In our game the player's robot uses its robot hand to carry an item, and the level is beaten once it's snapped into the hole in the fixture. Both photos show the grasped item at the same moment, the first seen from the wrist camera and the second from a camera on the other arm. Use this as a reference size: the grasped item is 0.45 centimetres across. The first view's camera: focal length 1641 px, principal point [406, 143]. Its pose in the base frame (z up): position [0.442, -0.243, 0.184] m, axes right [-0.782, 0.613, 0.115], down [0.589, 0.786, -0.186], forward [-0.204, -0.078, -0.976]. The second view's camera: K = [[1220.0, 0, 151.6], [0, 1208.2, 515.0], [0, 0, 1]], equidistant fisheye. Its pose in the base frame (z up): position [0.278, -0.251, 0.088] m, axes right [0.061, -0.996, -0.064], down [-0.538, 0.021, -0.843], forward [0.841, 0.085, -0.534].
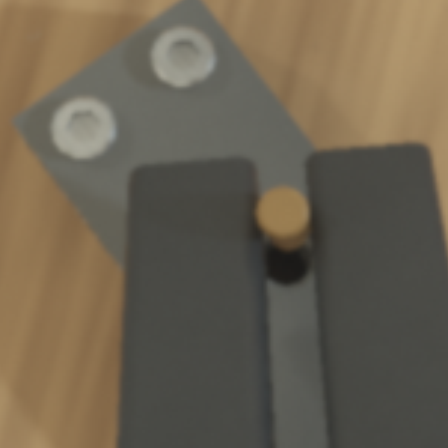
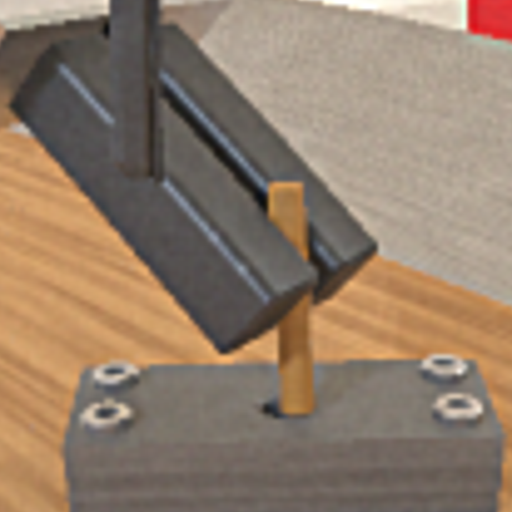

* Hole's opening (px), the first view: [286, 259]
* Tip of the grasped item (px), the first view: [288, 227]
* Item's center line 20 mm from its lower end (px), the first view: [285, 218]
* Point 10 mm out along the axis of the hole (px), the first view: [290, 247]
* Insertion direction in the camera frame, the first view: [-0.11, 0.19, 0.98]
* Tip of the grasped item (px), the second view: [298, 410]
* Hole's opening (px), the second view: [279, 406]
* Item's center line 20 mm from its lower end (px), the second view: [290, 266]
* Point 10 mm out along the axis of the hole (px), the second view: [278, 339]
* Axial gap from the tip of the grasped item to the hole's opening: 0.4 mm
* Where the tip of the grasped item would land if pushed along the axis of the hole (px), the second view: [298, 413]
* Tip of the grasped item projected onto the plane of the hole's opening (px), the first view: [288, 228]

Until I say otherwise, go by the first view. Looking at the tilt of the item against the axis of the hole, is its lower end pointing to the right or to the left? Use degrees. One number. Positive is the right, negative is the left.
3

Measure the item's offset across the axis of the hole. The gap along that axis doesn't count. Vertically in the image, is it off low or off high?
High

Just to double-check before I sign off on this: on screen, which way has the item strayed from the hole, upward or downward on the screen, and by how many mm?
Upward, 3.3 mm

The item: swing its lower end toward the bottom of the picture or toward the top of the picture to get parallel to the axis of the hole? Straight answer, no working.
Down

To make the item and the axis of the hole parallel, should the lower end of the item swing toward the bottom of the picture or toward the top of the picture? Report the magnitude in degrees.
Down, 5 deg

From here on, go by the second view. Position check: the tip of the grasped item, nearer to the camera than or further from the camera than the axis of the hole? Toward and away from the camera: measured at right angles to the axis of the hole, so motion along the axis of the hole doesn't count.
Nearer
